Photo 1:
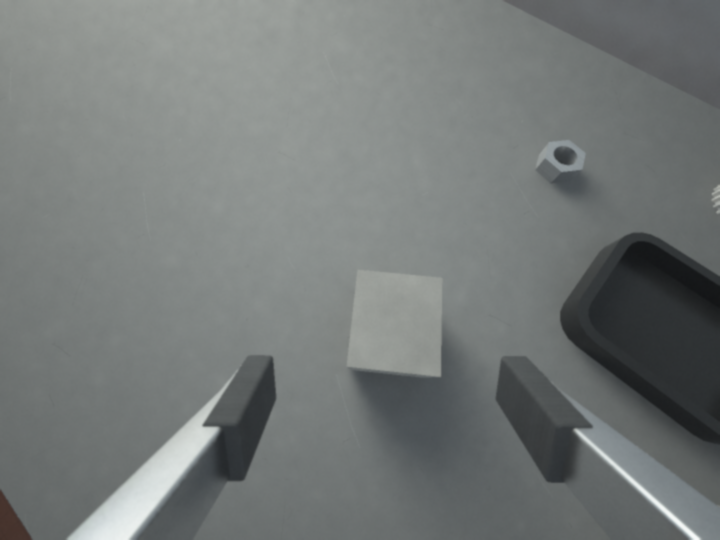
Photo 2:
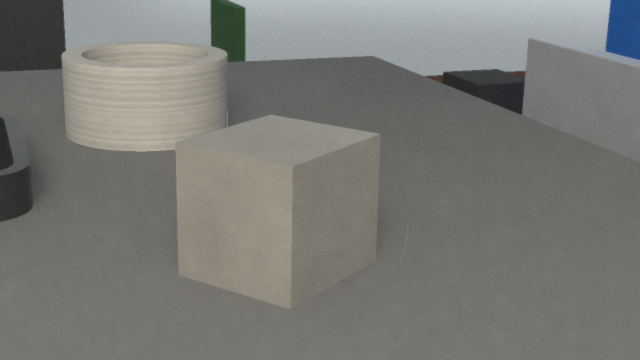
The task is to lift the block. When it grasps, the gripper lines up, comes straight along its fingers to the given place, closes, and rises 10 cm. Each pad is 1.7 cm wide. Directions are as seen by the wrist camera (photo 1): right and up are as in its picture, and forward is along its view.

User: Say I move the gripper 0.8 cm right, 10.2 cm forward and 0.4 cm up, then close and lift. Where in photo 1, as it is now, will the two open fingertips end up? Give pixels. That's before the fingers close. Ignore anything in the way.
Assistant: (324, 322) and (445, 323)

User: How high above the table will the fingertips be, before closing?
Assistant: 1.8 cm

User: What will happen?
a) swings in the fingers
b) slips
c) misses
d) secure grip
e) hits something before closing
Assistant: d

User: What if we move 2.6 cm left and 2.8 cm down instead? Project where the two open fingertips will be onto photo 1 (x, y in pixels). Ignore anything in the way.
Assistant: (207, 450) and (429, 451)

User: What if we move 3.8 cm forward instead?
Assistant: (295, 351) and (464, 352)

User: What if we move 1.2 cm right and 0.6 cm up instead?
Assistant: (306, 361) and (528, 362)

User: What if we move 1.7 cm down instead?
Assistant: (275, 421) and (497, 422)
